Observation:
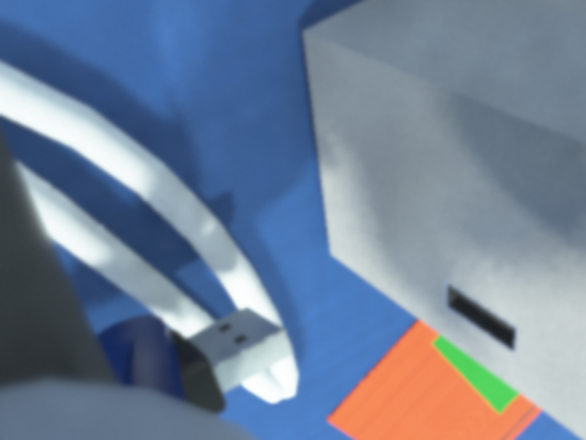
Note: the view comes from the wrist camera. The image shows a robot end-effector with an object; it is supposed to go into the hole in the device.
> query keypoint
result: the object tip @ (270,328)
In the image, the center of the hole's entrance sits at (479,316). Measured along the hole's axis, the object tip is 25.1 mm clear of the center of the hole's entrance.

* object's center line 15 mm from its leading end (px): (182,375)
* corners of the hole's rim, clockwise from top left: (447,283), (516,328), (514,352), (447,305)
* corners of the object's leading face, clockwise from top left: (247,304), (285,328), (294,355), (256,328)
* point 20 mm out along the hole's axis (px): (368,388)
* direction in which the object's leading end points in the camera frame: [0.88, -0.44, 0.18]
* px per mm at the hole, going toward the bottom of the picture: 7.3
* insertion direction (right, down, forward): [0.85, -0.48, 0.20]
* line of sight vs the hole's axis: 59.0°
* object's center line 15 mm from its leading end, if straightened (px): (184,380)
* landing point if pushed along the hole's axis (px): (403,248)
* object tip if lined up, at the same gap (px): (338,407)

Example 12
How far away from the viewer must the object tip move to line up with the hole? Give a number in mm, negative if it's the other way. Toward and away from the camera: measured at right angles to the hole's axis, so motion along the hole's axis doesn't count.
-6.2

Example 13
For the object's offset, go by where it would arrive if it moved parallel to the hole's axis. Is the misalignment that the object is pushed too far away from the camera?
Yes

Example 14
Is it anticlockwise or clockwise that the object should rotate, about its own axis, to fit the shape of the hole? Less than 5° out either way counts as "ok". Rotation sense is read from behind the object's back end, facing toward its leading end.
clockwise

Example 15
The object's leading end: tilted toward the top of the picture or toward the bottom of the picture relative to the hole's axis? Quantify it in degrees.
down, 2.7°

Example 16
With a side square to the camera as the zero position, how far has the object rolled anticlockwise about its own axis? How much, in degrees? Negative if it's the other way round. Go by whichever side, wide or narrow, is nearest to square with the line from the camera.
-29.6

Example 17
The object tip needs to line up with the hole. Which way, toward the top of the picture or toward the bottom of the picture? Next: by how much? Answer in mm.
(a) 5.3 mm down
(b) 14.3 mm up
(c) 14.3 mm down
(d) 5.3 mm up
c

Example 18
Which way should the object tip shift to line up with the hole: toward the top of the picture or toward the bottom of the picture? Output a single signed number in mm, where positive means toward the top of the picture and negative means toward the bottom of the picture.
-14.3
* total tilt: 2.7°
